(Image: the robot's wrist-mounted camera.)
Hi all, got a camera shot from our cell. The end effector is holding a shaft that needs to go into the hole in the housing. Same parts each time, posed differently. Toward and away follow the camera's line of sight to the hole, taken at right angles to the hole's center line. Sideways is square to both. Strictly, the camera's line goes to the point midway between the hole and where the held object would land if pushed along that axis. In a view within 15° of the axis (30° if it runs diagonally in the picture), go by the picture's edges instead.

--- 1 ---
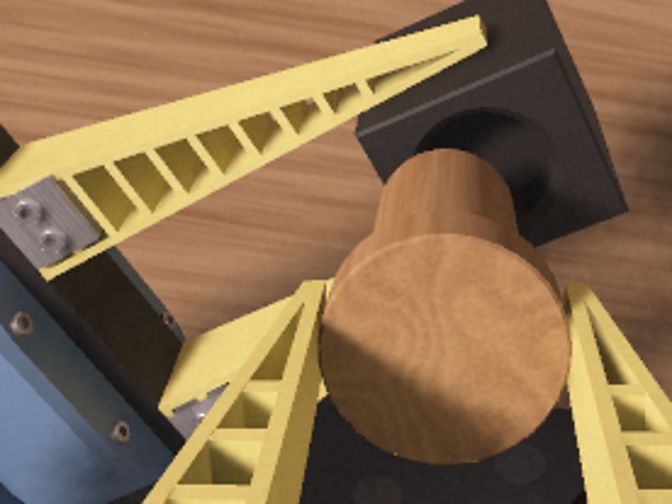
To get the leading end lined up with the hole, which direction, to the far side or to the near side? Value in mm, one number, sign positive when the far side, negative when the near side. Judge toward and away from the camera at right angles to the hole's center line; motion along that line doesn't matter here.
-3.0
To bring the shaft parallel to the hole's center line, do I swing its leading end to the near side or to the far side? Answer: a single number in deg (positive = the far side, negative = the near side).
-11
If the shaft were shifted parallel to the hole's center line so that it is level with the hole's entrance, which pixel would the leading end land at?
[446, 191]
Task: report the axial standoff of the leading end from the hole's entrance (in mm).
7.2

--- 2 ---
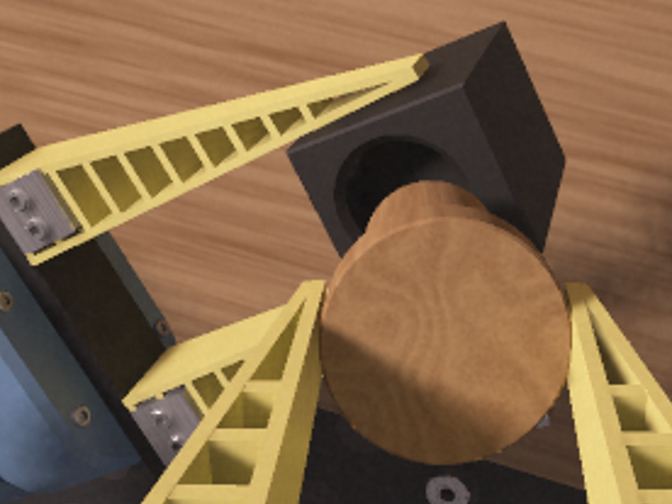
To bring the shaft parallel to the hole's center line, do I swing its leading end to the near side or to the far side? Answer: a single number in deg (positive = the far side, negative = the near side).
-19
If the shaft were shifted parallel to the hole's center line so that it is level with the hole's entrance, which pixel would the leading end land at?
[443, 218]
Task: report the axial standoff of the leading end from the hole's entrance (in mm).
11.8

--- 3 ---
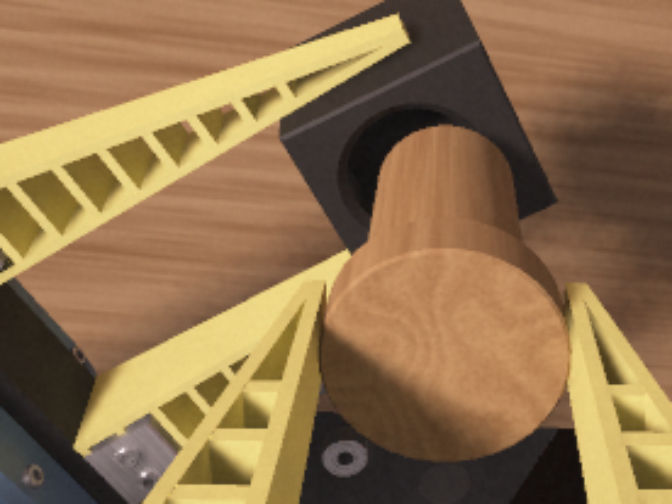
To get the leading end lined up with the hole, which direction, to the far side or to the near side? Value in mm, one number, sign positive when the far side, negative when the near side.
-1.2
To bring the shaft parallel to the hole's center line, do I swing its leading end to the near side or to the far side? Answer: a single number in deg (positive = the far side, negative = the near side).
-4
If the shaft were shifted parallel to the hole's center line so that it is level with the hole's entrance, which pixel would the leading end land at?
[442, 173]
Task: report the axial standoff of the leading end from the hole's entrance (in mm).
4.4
